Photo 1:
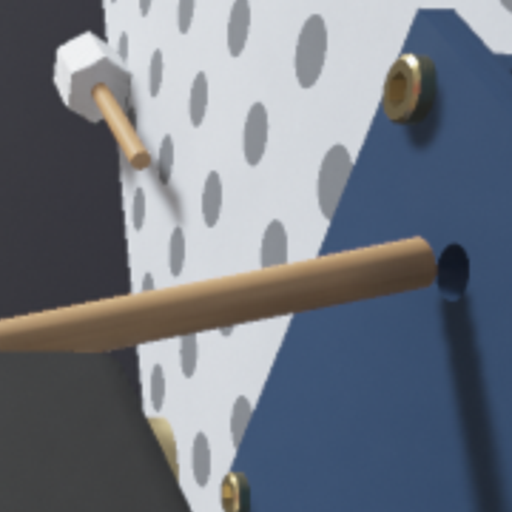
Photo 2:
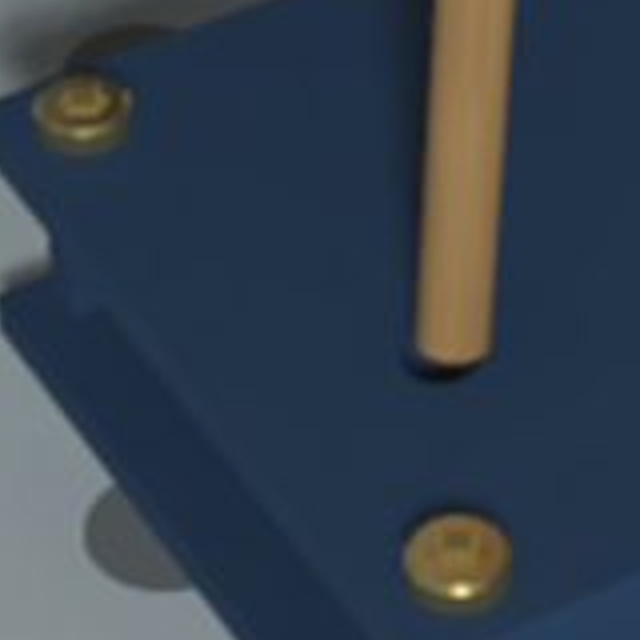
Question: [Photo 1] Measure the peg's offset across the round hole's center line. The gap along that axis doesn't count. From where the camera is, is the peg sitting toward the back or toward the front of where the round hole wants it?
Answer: back

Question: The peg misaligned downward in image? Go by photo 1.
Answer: No

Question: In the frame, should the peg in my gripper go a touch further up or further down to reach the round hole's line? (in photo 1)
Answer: down

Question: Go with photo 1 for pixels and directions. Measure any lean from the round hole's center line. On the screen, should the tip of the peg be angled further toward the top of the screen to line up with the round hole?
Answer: No

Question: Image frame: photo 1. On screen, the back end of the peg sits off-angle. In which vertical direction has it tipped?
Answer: Down

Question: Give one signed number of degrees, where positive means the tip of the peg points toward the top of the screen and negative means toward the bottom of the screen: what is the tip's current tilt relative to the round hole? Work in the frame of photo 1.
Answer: 12
